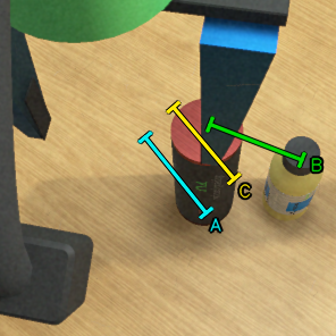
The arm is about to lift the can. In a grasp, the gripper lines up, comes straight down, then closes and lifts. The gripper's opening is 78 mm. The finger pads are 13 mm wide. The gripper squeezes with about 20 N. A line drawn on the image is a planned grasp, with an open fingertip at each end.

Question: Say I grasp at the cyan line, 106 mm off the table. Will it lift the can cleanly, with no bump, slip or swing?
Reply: No.
